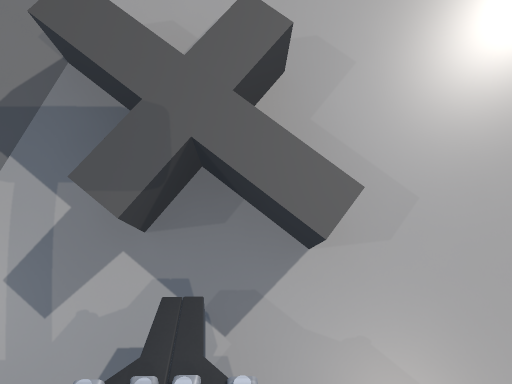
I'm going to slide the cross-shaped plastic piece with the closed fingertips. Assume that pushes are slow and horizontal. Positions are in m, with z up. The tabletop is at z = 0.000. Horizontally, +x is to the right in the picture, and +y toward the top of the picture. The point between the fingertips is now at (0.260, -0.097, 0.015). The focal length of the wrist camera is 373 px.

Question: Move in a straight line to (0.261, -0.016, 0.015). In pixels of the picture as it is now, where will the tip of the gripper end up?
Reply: (197, 91)

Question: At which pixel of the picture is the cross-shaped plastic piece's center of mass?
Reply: (194, 115)

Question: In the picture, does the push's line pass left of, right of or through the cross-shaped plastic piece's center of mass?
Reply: Through it

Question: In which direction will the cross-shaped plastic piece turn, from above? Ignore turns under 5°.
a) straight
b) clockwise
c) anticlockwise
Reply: a
